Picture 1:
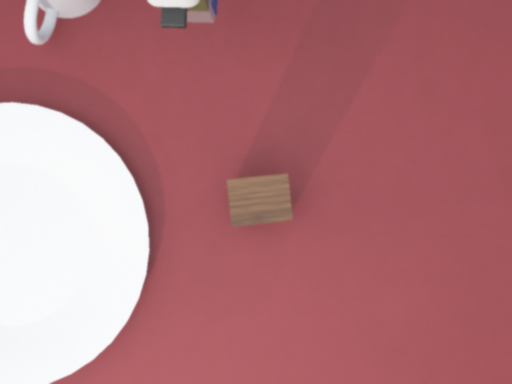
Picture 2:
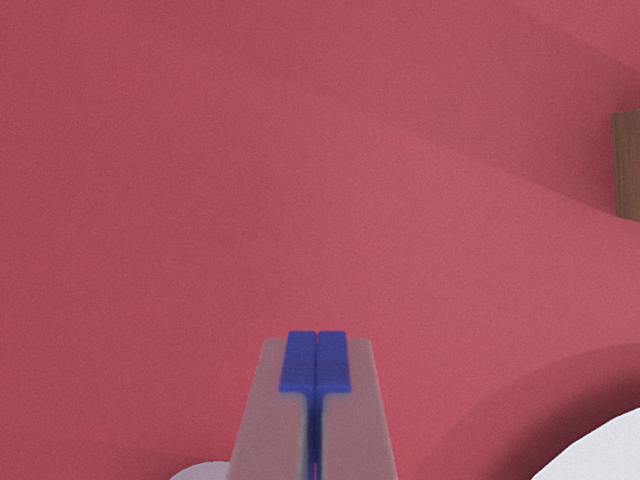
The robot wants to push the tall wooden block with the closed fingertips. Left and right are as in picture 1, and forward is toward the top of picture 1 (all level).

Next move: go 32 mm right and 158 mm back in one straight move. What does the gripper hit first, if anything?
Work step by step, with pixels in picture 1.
Path of the gripper's tip: [201, 5] to [243, 214]
Height above the table: 104 mm to 104 mm
After 121 mm, a finger hits the tall wooden block at [244, 178].
Answer: The tall wooden block
